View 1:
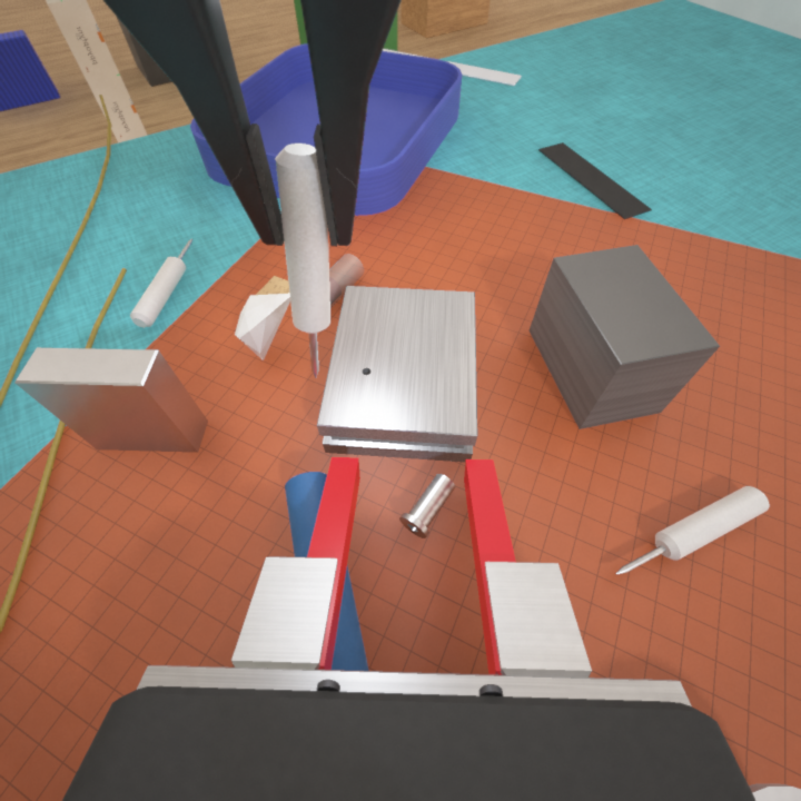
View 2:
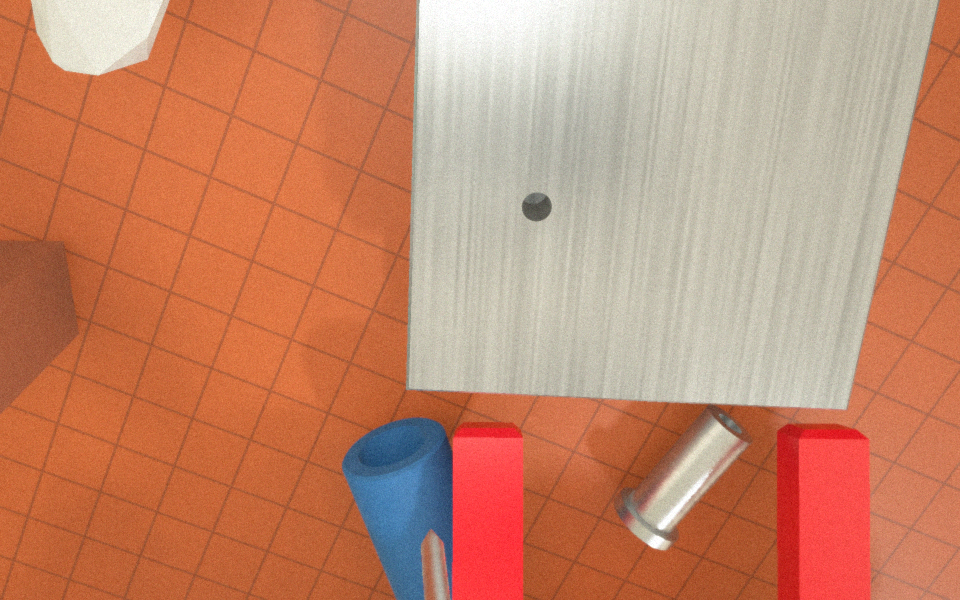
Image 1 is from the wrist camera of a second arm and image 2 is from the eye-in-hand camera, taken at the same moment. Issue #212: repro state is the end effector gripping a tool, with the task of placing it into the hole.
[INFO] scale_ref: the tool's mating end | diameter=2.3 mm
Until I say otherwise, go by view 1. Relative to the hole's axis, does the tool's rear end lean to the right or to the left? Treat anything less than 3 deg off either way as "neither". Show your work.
Tip at x=315, y=377
50 mm back along its center line: x=305, y=223
If it were straight, that would be at x=278, y=240
The difference has a component of 28.9 px to the right
At about 4.54 px/mm, that's 28.9 / 4.54 = 6.4 mm
Its rear end leans asin(6.4 / 50) = 7° that way, so its tip points to the left
So: Right

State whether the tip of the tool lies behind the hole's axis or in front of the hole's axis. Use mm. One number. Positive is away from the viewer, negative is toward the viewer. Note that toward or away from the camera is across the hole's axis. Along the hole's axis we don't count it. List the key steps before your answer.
View 1: tip at x=315, y=377, hole at x=366, y=371
View 2: tip at x=430, y=530, hole at x=536, y=206
Let g be the gap along the axis, d the offset away from view 1's camera, and s the offset to the right in view 1
s ≈ -17.8 mm
In view 1 it looks -0.3 mm out along the axis: 0.61 g + 0.79 d + 0.06 s = -0.3
In view 2 it looks 30.3 mm out along the axis: 0.28 g - 0.96 d - 0.03 s = 30.3
Solving: g = 30.1 mm, d = -22.2 mm
So: -22.2

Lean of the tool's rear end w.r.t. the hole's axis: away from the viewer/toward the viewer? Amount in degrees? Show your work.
Tip at x=315, y=377
50 mm back along its center line: x=305, y=223
If it were straight, that would be at x=278, y=240
The difference has a component of 16.2 px away from the viewer
At about 2.73 px/mm, that's 16.2 / 2.73 = 5.9 mm
Its rear end leans asin(5.9 / 50) = 7° that way, so its tip points toward the viewer
So: Away, 7 deg

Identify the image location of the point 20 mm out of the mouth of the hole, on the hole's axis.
x=362, y=337

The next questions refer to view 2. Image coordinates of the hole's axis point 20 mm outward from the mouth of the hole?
x=547, y=261

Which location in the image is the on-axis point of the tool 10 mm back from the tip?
x=435, y=581

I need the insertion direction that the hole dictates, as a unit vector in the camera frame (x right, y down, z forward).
[0.00, -0.37, 0.93]

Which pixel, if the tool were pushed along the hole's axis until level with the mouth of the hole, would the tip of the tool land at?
x=441, y=395

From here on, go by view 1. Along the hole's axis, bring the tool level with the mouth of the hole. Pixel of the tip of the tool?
x=329, y=426

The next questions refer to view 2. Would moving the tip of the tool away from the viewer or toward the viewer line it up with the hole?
Toward

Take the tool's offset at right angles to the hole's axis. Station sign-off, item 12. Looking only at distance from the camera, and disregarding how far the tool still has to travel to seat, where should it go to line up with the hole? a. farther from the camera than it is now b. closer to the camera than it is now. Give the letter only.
b
